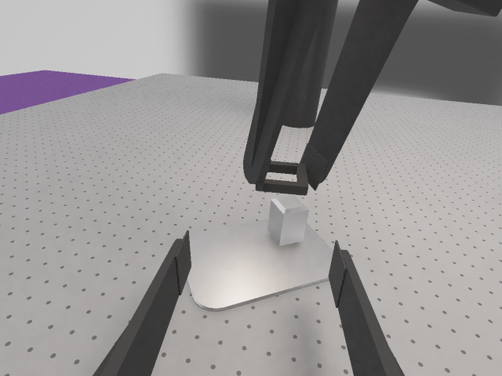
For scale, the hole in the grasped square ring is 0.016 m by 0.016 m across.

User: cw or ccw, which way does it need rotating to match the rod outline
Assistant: ccw

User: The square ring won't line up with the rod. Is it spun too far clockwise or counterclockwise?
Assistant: It's spun 27.3° too far clockwise.

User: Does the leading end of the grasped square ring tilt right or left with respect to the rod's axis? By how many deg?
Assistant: right, 0.2°

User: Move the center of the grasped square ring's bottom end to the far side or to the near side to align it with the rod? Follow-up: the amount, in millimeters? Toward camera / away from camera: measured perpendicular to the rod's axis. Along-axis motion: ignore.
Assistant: far side, 8.8 mm

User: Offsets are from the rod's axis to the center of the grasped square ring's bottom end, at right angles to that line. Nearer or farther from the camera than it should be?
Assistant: nearer

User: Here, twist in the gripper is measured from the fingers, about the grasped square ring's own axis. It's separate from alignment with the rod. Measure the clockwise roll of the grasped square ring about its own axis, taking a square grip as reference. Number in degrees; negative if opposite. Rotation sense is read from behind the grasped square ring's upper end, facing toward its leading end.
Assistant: +27.0

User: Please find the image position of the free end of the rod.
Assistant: [290, 201]

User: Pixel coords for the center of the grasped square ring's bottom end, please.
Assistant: [280, 180]

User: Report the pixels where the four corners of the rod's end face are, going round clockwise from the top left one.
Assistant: [275, 198], [294, 195], [305, 205], [285, 209]

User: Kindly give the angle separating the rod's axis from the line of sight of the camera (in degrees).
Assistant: 59.5°

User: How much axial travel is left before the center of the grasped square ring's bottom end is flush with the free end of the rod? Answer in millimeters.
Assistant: 16.4 mm

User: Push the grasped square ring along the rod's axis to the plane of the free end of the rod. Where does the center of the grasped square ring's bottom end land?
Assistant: [277, 208]
